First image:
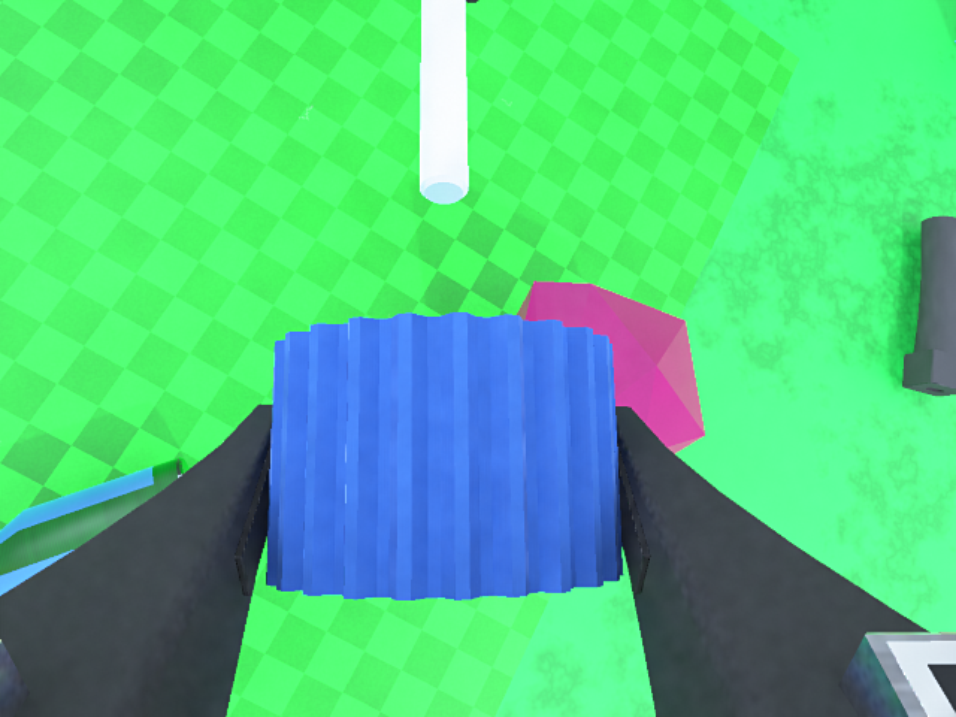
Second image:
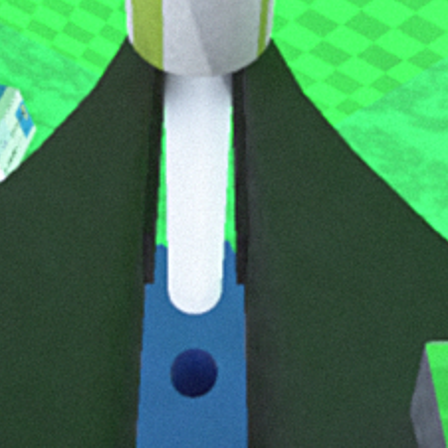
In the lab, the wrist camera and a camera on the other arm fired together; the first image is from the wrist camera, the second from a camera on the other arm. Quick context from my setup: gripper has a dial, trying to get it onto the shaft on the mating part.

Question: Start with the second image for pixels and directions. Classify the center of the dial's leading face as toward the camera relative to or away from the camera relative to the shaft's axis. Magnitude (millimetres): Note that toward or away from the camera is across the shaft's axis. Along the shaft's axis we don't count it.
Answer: 0 mm
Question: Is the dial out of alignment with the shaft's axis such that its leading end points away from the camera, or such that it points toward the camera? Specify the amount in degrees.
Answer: toward, 9°
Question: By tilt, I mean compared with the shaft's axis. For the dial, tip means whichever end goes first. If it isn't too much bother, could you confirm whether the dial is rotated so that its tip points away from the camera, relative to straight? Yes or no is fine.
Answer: No
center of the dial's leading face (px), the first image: (445, 351)
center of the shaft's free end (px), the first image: (443, 193)
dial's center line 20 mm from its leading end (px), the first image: (446, 550)
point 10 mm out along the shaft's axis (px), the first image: (444, 272)
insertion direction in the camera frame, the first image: [-0.02, -0.94, 0.35]
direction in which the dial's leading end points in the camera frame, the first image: [-0.01, -0.98, 0.18]
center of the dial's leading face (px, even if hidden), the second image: (193, 372)
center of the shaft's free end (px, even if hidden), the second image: (194, 291)
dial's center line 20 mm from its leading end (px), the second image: (207, 415)
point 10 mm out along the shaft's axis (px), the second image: (194, 336)
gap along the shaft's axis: 19 mm
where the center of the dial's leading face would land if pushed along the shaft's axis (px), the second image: (195, 291)
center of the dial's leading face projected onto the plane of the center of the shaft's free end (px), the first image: (444, 193)
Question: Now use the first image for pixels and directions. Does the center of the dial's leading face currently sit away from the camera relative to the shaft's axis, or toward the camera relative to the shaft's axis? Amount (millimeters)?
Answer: 0 mm
